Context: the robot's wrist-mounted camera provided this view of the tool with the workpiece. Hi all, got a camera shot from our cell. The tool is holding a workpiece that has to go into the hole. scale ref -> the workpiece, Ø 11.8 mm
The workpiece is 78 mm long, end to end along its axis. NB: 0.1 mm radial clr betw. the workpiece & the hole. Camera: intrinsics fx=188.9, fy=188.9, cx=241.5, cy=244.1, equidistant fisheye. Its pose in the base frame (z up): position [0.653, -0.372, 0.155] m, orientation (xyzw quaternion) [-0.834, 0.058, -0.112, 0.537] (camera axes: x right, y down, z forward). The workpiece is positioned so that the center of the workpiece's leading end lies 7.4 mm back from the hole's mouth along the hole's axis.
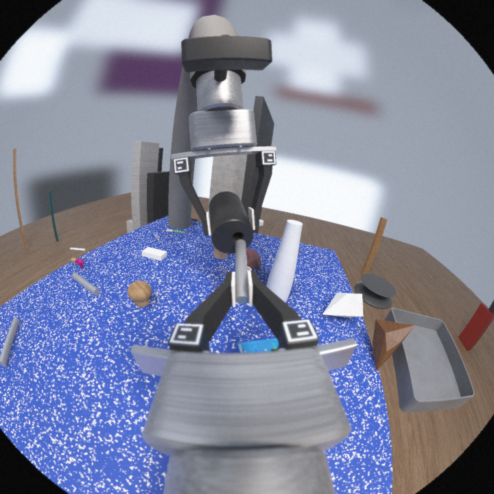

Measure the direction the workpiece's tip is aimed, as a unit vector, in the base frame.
[0.16, 0.95, 0.25]
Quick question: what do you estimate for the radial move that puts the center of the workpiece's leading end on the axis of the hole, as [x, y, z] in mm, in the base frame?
[-2.1, -0.8, 3.3]
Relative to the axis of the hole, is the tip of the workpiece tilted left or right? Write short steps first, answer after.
Tip at (240, 243)
50 mm back along its center line: (241, 276)
If it were straight, that would be at (249, 276)
The difference has a component of 7.8 px left
At about 1.05 px/mm, that's 7.8 / 1.05 = 7.4 mm
Its rear end leans asin(7.4 / 50) = 9° that way, so its tip points right
=> right
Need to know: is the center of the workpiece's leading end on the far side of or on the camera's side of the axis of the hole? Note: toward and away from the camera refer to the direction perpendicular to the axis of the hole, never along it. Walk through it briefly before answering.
Tip at (240, 243), hole at (238, 237)
Gap along the axis ≈ 7.4 mm
Pushed straight in, it lands at (239, 239)
Its miss has a component of 2.6 px away from the camera
Scale that way ≈ 0.67 px/mm
Offset = 2.6 / 0.67 = 3.9 mm
=> far side
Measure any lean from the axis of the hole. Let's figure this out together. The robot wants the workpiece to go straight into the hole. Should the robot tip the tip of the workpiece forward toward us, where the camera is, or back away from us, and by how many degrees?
Forward toward us, 3 degrees.
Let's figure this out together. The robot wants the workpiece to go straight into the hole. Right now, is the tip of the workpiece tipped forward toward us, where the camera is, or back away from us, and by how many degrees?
Back away from us, 3 degrees.
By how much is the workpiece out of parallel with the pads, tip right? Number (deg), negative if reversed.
0
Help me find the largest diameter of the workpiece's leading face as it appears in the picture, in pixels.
10 px
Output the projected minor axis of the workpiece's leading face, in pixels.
8 px
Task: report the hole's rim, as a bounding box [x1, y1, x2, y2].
[233, 232, 243, 241]
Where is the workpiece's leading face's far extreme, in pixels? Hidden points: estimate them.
(241, 247)
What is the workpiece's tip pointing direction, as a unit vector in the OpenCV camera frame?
[-0.02, -0.62, 0.78]
